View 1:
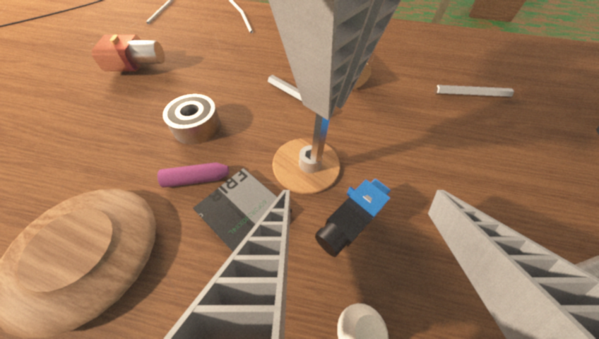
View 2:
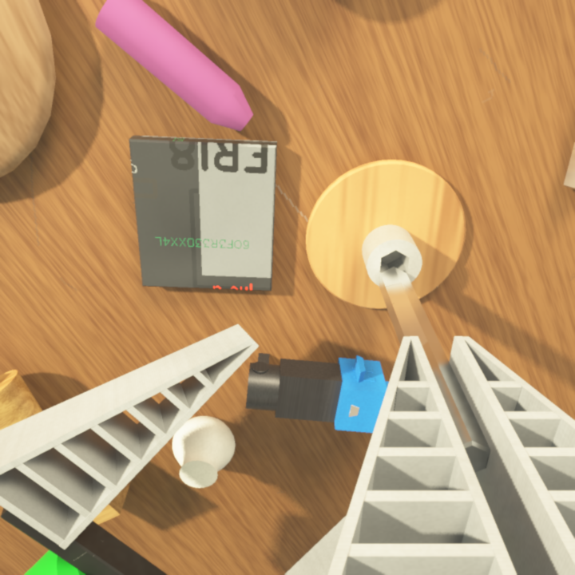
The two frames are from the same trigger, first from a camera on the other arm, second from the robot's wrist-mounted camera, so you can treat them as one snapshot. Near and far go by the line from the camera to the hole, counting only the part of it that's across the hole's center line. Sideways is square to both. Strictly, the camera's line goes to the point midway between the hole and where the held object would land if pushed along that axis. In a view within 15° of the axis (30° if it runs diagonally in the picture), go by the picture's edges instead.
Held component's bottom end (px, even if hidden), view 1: (316, 157)
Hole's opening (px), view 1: (311, 154)
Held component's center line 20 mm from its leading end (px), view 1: (319, 138)
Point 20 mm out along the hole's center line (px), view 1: (313, 135)
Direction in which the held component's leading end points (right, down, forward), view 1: [-0.04, 0.57, 0.82]
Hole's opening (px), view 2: (394, 264)
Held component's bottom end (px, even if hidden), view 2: (392, 279)
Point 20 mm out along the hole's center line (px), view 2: (407, 295)
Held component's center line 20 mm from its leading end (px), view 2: (406, 311)
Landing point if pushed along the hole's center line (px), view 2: (392, 278)
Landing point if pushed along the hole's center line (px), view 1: (316, 157)
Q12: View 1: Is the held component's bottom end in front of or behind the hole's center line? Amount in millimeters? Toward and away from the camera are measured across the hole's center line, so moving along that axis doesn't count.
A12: 2.7 mm in front
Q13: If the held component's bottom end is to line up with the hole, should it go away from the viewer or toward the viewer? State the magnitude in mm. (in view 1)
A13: 2.7 mm away
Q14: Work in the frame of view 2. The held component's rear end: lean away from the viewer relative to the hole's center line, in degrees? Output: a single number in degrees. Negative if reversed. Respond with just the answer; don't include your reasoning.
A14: 1
